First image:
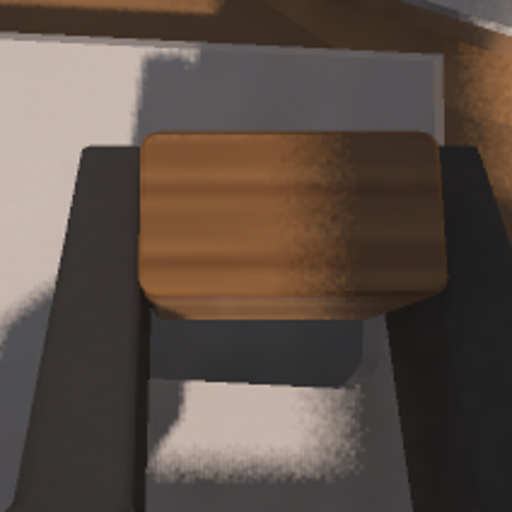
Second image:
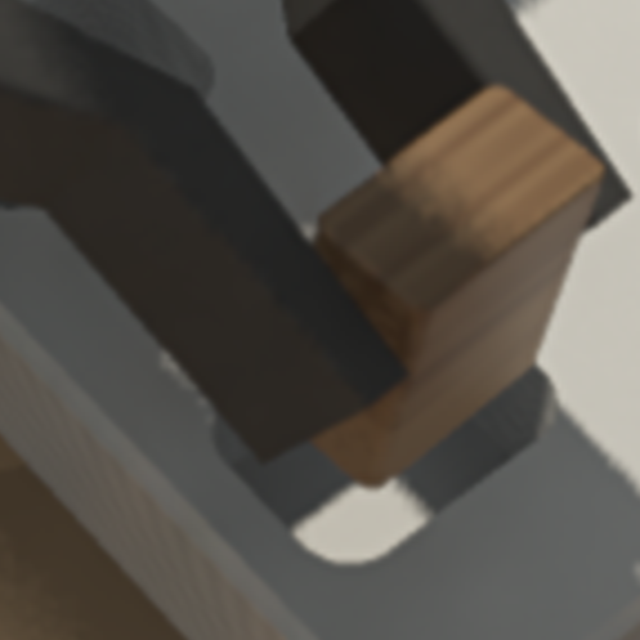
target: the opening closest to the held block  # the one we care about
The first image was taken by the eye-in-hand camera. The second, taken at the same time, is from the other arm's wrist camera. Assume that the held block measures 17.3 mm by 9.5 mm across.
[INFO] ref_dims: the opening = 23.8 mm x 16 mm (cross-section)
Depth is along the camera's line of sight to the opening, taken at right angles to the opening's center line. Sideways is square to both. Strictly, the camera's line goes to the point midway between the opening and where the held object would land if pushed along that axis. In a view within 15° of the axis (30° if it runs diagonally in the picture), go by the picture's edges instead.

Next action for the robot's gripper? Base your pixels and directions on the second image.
Roll the held block 3° clockwise, as seen from its top. Then push it straight in.
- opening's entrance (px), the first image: [245, 286]
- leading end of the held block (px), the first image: [264, 257]
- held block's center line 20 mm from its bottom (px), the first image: [289, 214]
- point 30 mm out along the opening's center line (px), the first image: [274, 221]
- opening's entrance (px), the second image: [386, 415]
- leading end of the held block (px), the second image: [407, 382]
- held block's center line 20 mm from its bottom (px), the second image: [459, 204]
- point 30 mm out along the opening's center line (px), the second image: [470, 156]
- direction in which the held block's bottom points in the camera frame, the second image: [-0.03, 0.60, 0.80]
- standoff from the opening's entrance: 7.0 mm
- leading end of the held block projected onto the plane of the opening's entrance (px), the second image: [389, 436]
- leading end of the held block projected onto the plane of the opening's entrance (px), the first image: [258, 269]
